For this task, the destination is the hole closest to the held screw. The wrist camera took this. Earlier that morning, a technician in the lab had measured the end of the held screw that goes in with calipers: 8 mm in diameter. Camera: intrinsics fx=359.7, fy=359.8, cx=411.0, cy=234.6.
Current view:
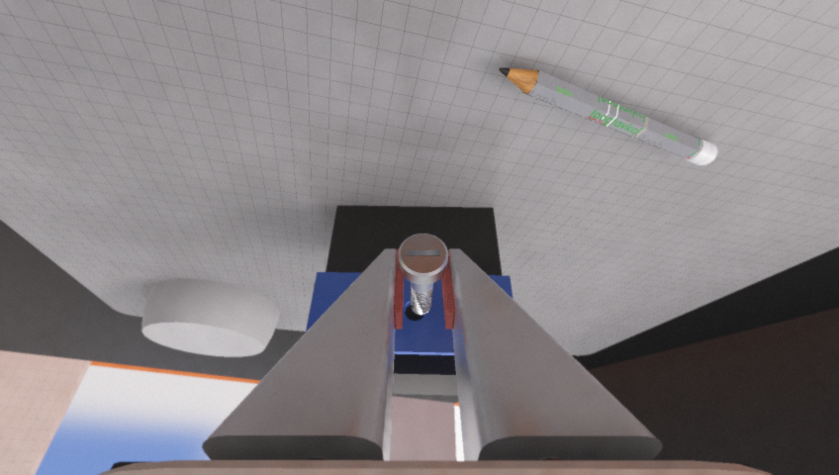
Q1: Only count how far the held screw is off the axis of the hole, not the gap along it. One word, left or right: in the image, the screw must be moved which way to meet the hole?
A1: left

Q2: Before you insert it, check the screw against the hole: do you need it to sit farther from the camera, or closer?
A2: Farther

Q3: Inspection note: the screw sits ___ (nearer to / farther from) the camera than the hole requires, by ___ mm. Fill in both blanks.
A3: Nearer to, 2.1 mm

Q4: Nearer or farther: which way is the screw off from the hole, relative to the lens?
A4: Nearer
